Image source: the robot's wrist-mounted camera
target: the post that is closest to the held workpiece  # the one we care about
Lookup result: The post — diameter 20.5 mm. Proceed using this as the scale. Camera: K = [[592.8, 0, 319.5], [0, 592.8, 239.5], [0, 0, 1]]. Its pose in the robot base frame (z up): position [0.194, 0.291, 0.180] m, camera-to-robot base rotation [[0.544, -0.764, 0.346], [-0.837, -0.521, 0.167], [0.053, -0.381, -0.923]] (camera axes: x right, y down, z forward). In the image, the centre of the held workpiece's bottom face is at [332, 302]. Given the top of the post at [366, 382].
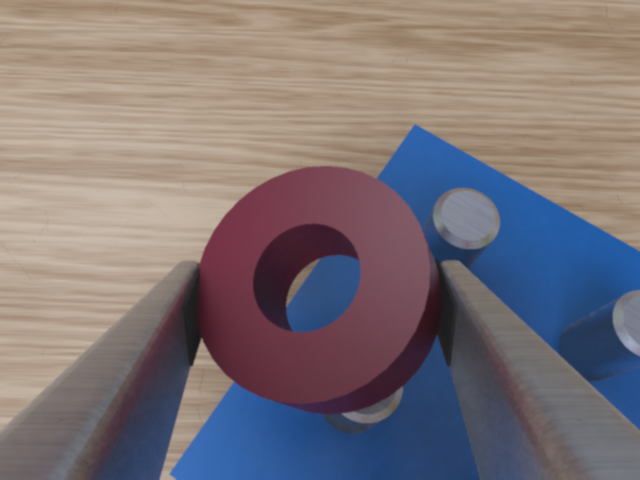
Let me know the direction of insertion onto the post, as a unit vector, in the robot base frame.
[0.00, 0.00, -1.00]
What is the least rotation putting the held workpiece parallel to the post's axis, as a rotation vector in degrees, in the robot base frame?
[18, 11, 0]
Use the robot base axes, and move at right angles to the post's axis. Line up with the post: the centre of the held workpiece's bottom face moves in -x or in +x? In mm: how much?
9.3 mm -x
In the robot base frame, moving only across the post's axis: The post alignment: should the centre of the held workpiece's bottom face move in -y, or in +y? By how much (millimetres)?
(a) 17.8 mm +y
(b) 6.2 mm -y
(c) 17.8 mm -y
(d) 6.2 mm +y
c
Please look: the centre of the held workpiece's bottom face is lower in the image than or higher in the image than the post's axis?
Higher
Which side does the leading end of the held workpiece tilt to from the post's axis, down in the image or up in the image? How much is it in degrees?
0°
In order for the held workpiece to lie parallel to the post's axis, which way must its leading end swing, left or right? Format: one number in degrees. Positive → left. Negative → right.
+21
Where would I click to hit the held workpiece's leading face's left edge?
[234, 311]
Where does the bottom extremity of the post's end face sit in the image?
[367, 414]
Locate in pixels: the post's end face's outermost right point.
[396, 382]
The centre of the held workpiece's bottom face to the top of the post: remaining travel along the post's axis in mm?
Can't tell exactly when looking along the axis: probably 13 to 30 mm. A side view would settle it.
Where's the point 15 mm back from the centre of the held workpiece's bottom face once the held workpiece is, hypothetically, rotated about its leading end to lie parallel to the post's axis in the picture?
[337, 283]
